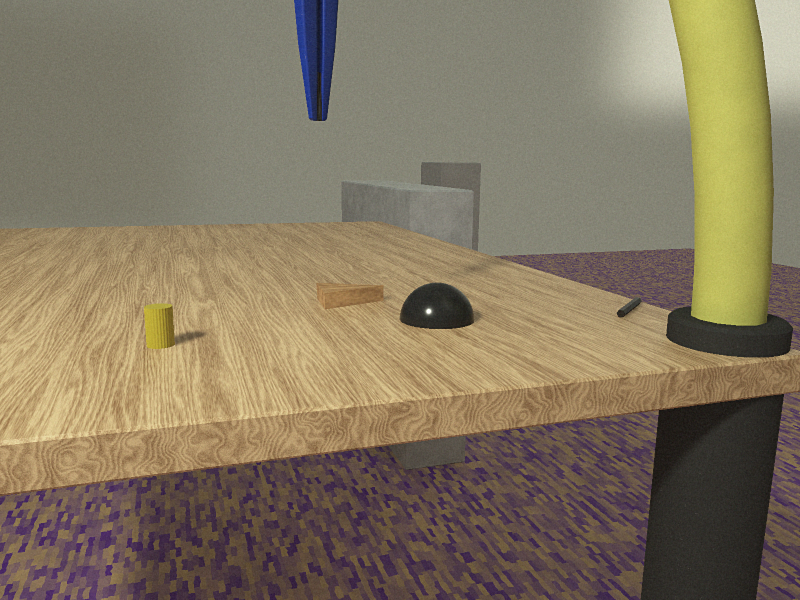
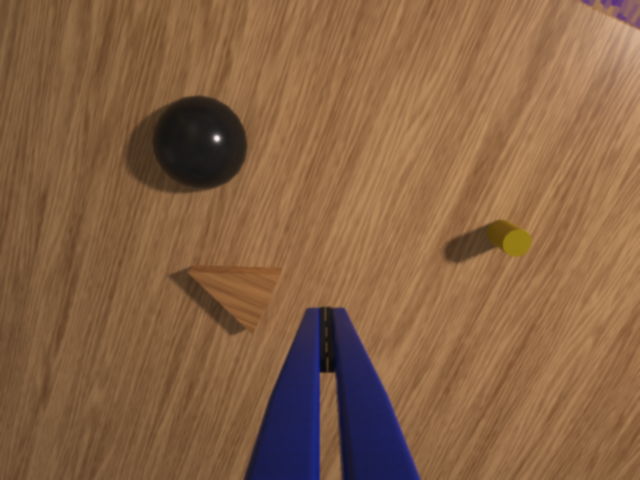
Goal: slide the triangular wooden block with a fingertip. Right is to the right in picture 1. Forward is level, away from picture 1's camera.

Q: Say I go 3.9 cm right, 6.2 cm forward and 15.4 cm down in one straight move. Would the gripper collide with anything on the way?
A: No.
